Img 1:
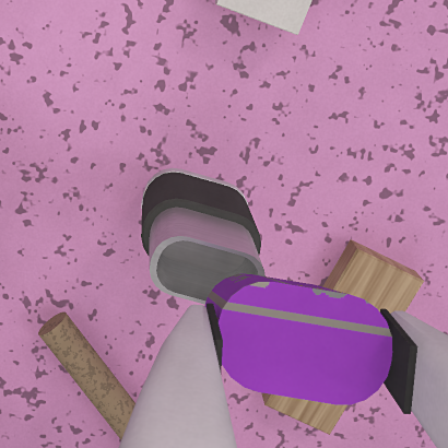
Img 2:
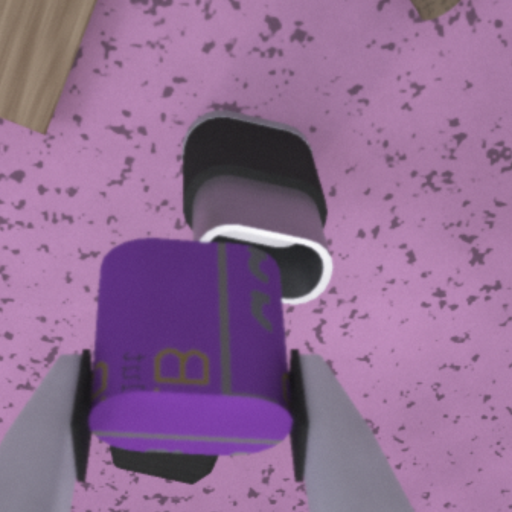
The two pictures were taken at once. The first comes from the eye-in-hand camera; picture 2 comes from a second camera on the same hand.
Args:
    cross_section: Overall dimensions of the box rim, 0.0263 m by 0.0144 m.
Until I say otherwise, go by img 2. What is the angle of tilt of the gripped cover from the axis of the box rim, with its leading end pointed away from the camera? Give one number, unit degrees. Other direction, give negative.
-20

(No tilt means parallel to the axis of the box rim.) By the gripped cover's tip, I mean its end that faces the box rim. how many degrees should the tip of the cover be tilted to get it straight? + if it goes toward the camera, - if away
-20°

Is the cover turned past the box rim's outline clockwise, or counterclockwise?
counterclockwise

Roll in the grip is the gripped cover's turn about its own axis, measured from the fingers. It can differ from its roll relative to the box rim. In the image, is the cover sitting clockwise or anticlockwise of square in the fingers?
clockwise

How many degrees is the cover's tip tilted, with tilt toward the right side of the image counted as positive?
2°

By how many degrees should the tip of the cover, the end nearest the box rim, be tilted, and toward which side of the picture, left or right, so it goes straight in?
2° to the left

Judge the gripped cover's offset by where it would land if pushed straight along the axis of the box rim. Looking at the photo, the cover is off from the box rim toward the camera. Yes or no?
Yes

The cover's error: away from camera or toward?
Toward the camera.

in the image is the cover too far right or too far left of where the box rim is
too far left

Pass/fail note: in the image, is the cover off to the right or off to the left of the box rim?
Off to the left
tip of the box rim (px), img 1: [207, 274]
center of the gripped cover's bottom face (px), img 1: [275, 324]
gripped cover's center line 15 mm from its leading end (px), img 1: [289, 332]
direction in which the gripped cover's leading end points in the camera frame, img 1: [-0.02, 0.13, 0.99]
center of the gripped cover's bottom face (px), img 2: [190, 274]
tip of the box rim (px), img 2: [263, 265]
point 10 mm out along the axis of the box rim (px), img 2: [267, 295]
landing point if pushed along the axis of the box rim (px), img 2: [189, 239]
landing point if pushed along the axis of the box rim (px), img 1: [266, 300]
